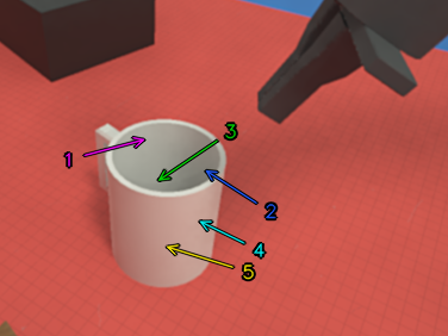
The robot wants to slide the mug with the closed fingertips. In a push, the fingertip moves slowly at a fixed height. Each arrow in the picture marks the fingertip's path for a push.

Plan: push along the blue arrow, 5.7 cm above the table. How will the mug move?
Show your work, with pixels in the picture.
The push goes from [256, 202] to [206, 171].
In the picture, it goes mostly left.
The center of mass is at [157, 205]. Projected to the push's height, it's at [158, 186].
The push's line passes above the center of mass.
Pushing left, above the center of mass, turns it counterclockwise.
Answer: It slides, and turns counterclockwise by about 15° (seen from above).
